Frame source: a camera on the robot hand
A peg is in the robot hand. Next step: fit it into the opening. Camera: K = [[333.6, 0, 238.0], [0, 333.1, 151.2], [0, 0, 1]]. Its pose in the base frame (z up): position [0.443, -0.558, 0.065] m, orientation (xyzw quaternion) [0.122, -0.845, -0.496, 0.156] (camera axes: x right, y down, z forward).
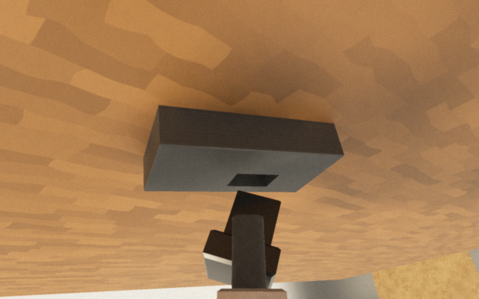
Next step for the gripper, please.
Tilt the peg's tail end 23° right and 13° to the far side, pivoting on its leading end. Roll it 21° clockwise, as seen from its tail end. Shift the peg 1 mm left and 3 mm to the far side. Then slide it straight in.
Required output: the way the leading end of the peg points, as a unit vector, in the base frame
[-0.44, 0.01, -0.90]
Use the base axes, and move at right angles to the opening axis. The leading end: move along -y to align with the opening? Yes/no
No
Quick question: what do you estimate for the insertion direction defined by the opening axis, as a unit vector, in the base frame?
[0.00, 0.00, -1.00]
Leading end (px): [258, 201]
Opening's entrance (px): [252, 180]
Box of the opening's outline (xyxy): [226, 173, 279, 186]
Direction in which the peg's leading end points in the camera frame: [0.28, -0.76, 0.59]
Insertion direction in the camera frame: [-0.14, -0.88, 0.46]
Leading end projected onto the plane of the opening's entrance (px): [254, 177]
